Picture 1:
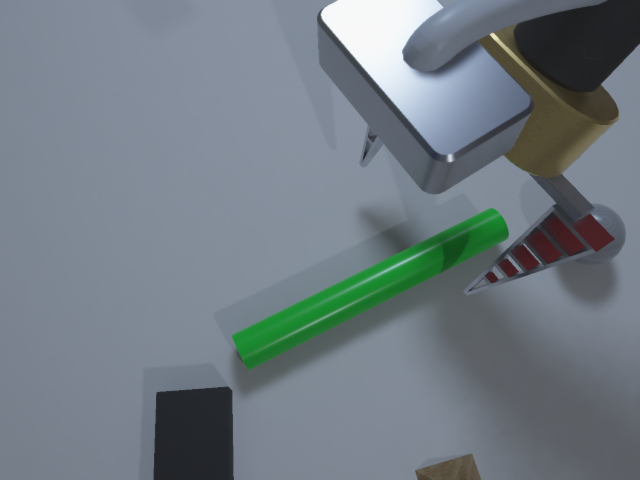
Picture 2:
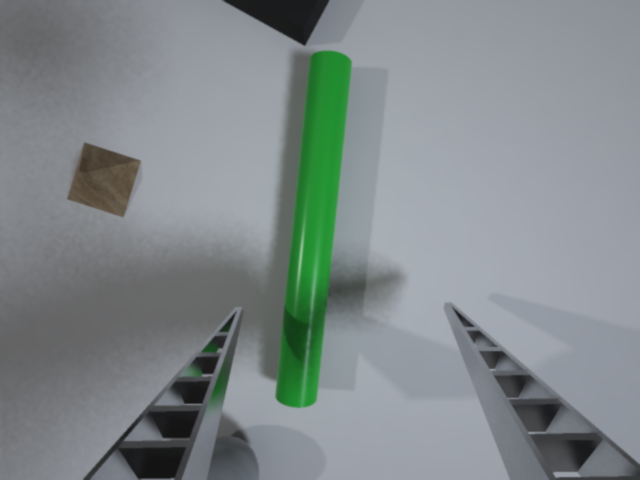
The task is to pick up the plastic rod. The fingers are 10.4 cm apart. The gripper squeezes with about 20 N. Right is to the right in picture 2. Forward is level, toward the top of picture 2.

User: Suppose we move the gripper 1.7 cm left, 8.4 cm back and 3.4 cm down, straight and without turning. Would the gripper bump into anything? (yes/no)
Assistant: yes

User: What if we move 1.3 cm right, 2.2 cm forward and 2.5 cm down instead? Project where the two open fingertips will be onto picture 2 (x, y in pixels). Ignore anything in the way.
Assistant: (274, 263) and (450, 259)

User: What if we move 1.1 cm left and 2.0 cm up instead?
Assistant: (209, 320) and (437, 315)

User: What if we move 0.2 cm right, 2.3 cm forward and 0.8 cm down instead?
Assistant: (249, 264) and (442, 260)
